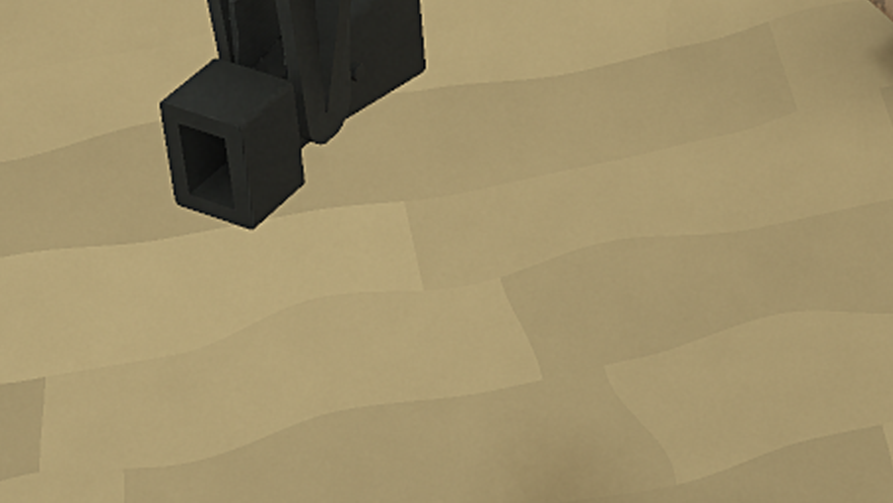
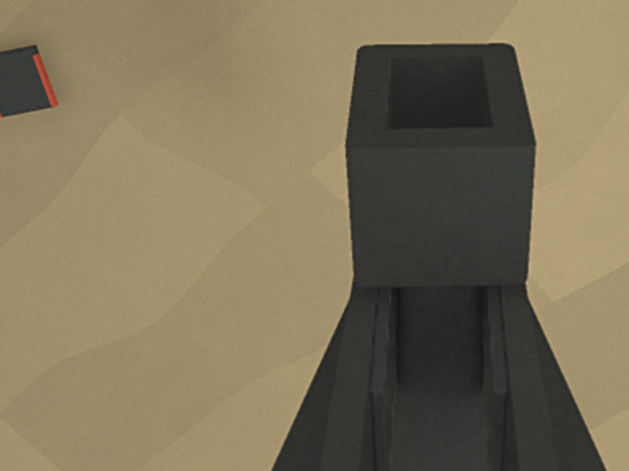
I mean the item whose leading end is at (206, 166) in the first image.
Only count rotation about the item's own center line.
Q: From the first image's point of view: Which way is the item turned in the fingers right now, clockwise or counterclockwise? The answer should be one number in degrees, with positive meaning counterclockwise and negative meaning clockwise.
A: +1
